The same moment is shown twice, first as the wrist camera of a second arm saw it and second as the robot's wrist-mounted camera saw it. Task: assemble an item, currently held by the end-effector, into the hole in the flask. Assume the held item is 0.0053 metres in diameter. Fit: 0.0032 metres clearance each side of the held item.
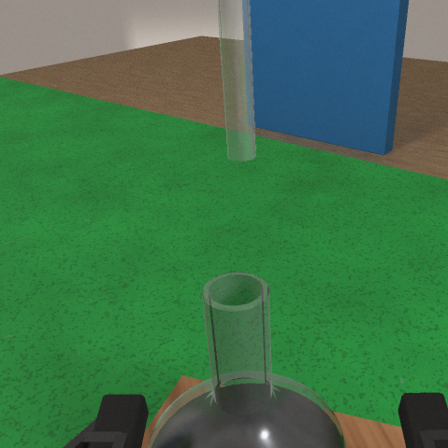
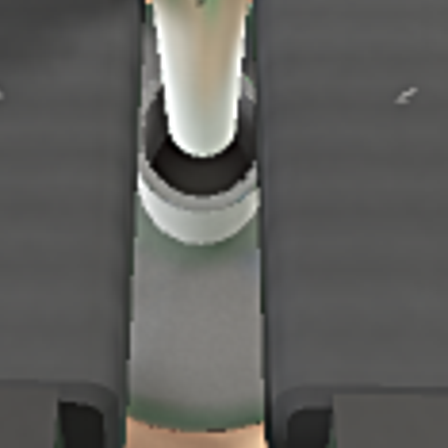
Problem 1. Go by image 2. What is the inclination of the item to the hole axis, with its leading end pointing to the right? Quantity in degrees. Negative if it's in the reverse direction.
0
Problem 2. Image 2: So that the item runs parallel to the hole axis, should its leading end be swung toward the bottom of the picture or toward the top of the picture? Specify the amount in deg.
up, 1°
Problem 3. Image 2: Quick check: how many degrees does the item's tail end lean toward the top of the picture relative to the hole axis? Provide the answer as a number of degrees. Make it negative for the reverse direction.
+1
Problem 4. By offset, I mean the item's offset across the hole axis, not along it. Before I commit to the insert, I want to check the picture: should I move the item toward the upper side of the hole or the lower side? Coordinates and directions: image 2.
Move it toward the upper side in the picture.
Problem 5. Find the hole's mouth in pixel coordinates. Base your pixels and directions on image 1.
[235, 289]
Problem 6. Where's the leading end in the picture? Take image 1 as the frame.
[241, 156]
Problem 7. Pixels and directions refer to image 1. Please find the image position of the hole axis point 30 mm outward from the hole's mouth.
[226, 154]
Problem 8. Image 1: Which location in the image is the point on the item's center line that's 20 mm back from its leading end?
[235, 41]
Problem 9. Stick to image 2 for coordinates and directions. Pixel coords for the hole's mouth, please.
[201, 133]
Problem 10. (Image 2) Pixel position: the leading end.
[202, 121]
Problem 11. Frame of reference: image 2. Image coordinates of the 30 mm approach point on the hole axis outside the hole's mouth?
[203, 70]
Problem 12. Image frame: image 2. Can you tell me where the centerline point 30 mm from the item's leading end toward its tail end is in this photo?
[200, 29]
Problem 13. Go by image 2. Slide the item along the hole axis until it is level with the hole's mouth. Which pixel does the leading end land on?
[201, 173]
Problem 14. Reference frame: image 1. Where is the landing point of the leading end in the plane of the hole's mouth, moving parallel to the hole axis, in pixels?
[248, 282]
